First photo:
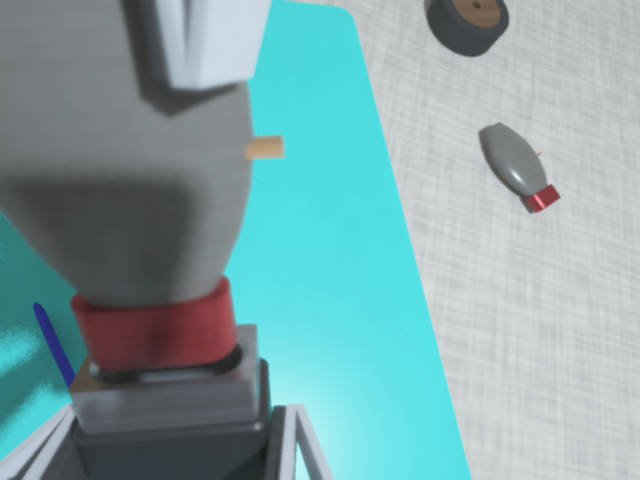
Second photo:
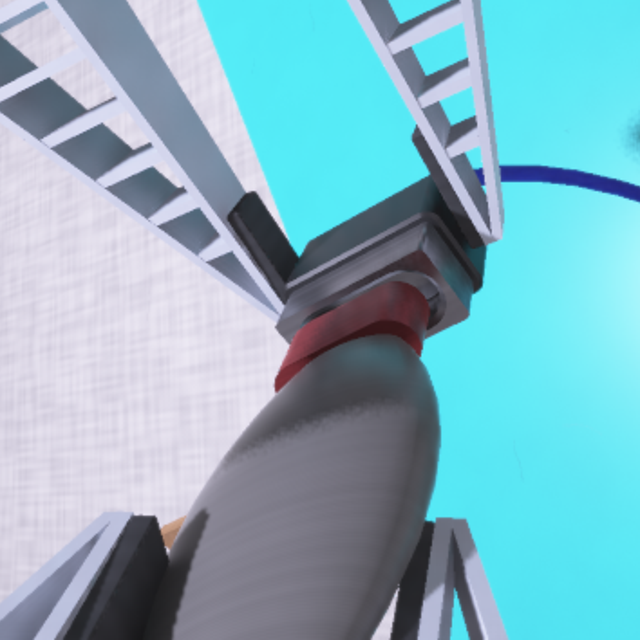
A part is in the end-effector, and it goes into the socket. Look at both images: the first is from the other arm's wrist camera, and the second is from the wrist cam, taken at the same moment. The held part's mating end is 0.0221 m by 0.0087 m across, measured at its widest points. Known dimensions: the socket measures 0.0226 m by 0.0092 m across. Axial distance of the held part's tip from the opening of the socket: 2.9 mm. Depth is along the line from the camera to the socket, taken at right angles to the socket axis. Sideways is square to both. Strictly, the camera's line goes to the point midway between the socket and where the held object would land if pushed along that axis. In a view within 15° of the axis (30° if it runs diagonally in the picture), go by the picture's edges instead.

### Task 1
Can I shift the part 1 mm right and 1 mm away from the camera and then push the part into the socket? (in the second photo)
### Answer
Yes. It's already straight, so go ahead.

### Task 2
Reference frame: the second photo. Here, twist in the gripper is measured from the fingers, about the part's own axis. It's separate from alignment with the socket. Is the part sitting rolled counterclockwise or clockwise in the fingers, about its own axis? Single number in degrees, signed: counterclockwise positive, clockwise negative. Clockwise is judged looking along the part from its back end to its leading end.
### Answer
+30
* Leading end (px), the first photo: (166, 347)
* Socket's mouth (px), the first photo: (171, 354)
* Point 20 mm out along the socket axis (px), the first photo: (149, 244)
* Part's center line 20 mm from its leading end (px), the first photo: (137, 231)
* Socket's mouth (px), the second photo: (371, 321)
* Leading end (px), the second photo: (361, 324)
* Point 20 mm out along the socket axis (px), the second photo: (342, 412)
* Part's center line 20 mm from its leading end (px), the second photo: (331, 415)
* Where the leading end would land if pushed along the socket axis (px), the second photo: (365, 313)
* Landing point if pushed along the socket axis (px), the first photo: (169, 361)

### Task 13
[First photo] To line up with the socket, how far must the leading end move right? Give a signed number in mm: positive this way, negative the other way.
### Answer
+1
